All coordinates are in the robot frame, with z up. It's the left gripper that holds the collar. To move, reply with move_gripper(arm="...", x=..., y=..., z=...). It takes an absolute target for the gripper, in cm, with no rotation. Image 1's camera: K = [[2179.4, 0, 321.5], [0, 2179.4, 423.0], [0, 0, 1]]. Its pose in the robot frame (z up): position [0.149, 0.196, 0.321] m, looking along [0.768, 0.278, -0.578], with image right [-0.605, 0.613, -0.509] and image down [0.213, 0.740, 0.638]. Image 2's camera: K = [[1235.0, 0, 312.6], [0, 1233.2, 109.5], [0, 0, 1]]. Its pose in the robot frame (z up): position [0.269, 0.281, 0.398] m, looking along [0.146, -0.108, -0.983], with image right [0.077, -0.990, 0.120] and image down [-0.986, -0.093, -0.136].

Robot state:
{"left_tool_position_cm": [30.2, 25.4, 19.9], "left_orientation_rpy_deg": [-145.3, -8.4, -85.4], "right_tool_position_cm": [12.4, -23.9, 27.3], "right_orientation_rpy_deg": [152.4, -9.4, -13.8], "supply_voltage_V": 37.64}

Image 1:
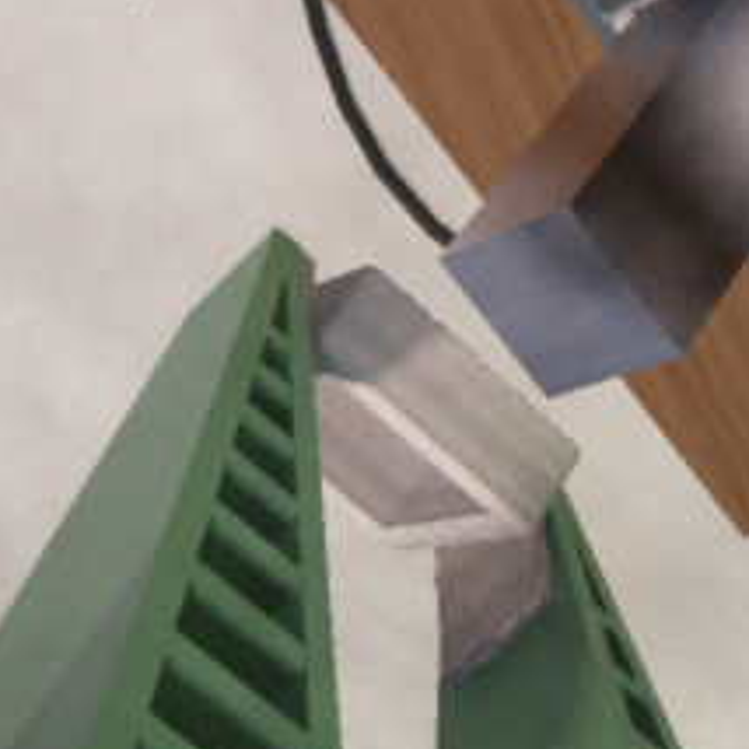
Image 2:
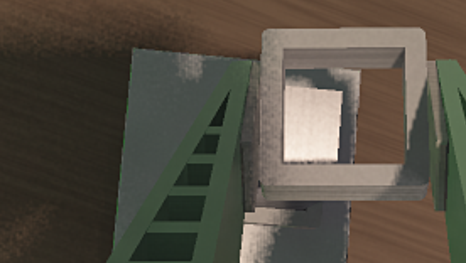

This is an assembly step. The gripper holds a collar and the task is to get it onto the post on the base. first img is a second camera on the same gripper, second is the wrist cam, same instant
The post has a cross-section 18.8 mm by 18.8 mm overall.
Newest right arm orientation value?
[152.4, -9.4, -13.8]
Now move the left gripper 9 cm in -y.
move_gripper(arm="left", x=30.2, y=16.4, z=19.9)
